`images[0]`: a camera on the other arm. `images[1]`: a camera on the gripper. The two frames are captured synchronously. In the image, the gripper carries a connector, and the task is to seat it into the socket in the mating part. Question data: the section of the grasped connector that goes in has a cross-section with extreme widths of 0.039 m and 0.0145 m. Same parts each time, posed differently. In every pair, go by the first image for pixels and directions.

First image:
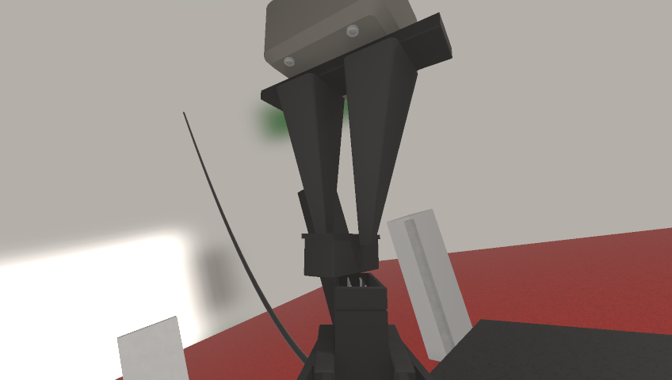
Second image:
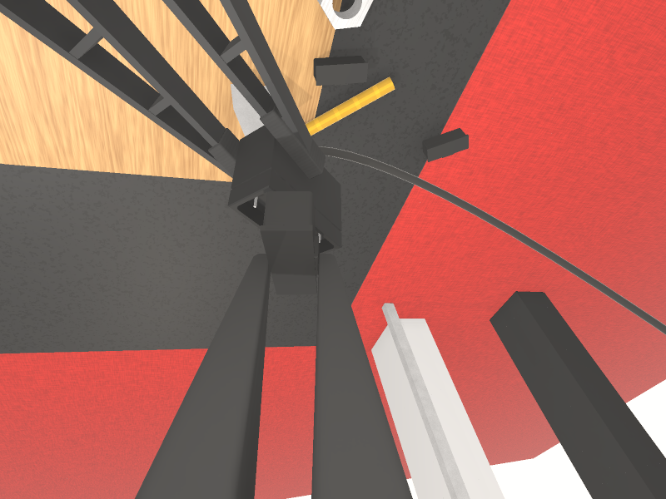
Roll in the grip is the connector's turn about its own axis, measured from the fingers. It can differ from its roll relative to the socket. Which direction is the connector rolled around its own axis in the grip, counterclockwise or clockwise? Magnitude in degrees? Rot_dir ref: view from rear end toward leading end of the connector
0.0°

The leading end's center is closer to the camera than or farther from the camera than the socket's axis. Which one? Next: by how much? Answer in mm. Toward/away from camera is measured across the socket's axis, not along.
2.9 mm closer

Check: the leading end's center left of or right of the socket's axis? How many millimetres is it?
4.8 mm left

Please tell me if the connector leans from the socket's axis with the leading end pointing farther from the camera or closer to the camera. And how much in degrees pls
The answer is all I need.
0.0°
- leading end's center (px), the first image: [345, 271]
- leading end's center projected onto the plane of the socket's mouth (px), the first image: [345, 279]
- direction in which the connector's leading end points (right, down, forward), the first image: [0.00, 0.98, -0.18]

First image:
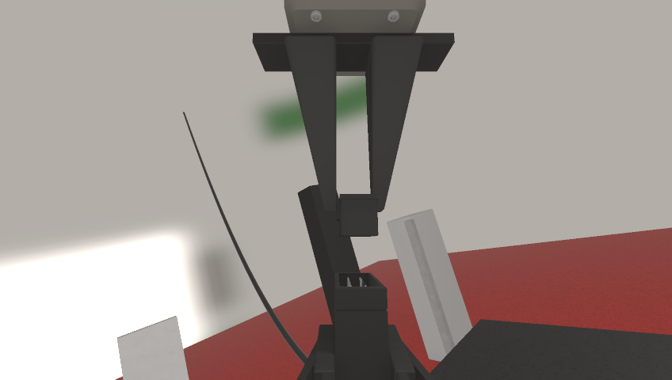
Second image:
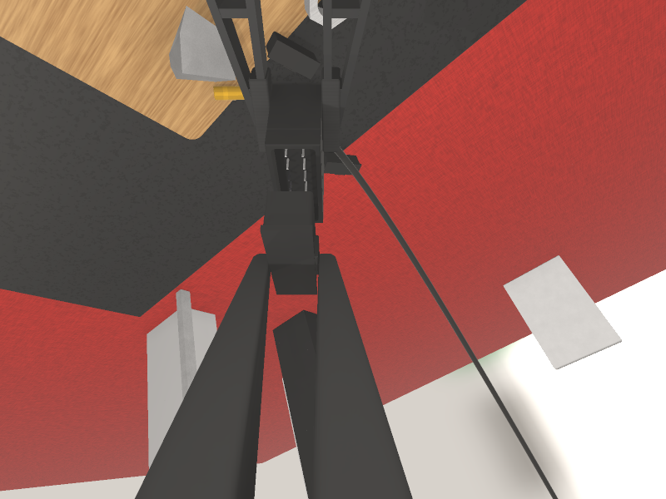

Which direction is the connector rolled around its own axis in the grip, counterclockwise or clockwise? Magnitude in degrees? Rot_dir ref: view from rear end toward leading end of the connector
0.0°

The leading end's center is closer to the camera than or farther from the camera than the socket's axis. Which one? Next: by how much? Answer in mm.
0.0 mm

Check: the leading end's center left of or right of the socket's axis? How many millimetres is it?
0.0 mm

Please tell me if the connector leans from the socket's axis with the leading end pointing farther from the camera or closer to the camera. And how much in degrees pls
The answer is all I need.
0.0°
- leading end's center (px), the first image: [355, 236]
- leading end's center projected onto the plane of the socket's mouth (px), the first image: [356, 278]
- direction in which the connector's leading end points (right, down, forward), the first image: [0.00, 0.98, -0.18]
